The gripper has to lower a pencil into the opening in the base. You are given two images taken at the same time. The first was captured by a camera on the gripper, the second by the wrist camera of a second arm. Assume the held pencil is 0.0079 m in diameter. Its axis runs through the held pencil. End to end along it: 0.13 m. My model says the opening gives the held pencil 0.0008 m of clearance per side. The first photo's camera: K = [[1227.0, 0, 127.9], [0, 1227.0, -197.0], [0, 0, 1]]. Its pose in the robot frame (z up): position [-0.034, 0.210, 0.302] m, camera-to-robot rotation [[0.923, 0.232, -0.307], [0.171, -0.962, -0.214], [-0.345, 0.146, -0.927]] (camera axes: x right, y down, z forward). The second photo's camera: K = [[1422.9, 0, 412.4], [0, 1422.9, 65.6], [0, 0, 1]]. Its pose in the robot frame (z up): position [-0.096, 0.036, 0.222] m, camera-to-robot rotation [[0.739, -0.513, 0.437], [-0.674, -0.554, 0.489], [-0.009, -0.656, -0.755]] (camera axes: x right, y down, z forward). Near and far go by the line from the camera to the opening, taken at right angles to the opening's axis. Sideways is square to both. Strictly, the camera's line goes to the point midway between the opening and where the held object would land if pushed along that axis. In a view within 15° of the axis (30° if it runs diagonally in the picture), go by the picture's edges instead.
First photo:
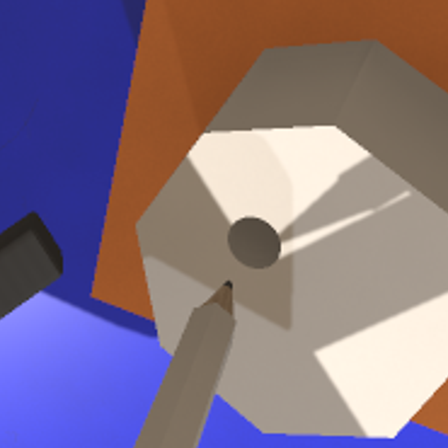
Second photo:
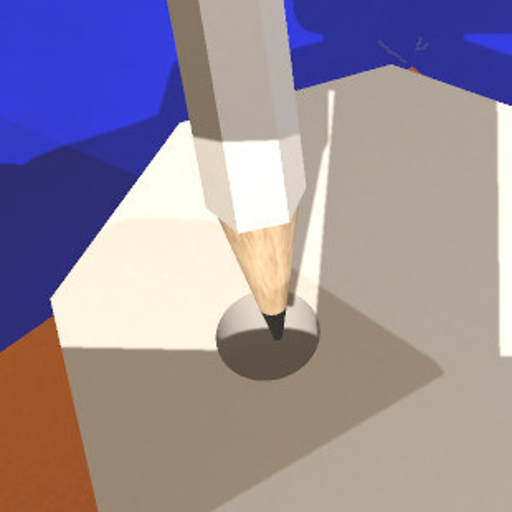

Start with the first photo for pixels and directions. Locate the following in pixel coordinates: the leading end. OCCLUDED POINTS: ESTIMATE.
(229, 282)
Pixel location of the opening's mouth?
(254, 242)
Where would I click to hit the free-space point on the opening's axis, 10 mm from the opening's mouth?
(239, 271)
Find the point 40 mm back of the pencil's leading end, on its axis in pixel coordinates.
(183, 401)
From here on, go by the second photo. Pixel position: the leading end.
(277, 336)
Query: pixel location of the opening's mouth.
(268, 334)
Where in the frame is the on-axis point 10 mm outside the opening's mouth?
(258, 274)
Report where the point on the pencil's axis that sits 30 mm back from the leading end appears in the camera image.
(236, 67)
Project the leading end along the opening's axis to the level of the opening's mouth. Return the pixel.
(284, 377)
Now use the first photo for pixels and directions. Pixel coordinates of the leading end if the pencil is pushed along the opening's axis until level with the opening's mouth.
(240, 261)
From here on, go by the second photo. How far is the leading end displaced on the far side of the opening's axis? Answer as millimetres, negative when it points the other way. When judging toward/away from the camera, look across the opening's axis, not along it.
-4.6
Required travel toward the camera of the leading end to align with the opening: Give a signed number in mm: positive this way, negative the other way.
-4.6
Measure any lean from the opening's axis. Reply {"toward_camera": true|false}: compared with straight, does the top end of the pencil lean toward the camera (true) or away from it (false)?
{"toward_camera": false}
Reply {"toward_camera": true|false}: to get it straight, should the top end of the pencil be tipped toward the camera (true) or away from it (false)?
{"toward_camera": true}
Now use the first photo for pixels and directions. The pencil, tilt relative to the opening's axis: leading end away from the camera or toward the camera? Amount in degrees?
away, 9°
